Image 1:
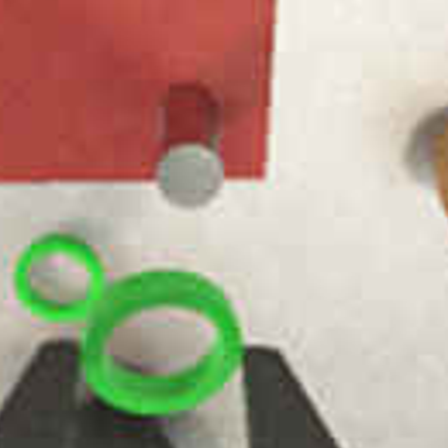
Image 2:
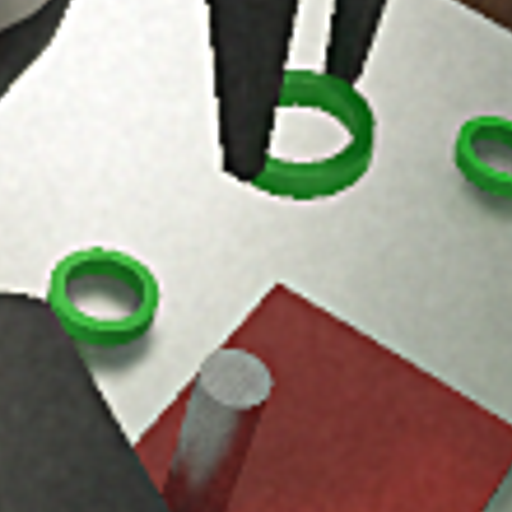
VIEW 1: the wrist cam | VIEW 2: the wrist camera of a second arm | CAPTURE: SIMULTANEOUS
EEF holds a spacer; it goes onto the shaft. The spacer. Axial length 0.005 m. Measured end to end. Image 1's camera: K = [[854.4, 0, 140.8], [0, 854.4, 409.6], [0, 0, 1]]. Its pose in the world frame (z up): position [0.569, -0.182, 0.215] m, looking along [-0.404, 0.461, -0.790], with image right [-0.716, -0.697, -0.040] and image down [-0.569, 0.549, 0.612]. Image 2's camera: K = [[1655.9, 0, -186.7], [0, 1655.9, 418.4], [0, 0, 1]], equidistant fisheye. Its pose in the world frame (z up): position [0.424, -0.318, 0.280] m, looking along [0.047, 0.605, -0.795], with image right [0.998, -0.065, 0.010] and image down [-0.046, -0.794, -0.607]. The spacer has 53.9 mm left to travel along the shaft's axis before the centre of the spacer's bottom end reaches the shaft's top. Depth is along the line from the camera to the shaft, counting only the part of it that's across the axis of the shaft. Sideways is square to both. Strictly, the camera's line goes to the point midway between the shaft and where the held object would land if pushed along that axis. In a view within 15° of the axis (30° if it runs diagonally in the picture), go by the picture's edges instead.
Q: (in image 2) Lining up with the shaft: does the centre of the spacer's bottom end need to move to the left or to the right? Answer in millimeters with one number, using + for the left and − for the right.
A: -2
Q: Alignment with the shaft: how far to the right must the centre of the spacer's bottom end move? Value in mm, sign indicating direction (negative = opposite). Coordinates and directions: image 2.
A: 2
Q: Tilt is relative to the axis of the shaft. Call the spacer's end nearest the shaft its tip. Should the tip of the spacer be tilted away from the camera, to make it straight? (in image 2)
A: No
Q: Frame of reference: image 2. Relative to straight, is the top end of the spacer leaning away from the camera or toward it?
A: It leans 5 degrees toward the camera.
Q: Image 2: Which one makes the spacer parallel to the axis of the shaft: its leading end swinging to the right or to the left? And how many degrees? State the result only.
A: 9° left
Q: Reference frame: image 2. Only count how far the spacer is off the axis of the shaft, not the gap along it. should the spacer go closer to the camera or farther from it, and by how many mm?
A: closer to the camera, 6 mm
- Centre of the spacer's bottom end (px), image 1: [158, 333]
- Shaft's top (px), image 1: [189, 178]
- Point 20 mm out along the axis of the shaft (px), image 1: [190, 220]
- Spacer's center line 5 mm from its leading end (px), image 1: [162, 353]
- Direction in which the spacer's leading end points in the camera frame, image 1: [-0.10, -0.70, 0.71]
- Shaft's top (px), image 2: [235, 377]
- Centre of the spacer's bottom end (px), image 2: [297, 144]
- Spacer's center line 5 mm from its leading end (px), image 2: [299, 123]
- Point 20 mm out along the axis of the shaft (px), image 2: [258, 307]
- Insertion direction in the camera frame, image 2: [-0.01, 0.61, 0.79]
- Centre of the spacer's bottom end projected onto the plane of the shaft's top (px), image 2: [234, 352]
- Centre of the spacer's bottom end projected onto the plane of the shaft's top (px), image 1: [165, 194]
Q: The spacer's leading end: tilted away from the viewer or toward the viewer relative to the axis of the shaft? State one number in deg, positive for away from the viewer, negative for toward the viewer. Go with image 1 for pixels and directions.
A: -7
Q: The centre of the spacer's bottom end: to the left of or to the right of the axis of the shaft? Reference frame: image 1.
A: Left
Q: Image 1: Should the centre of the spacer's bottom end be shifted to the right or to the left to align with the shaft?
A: Right
